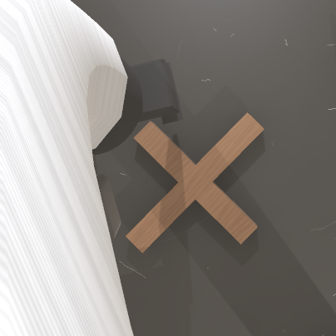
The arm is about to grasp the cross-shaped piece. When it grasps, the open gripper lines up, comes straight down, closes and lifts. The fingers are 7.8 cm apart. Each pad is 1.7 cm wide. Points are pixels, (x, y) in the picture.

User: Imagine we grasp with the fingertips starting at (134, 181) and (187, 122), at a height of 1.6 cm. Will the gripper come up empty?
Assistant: No
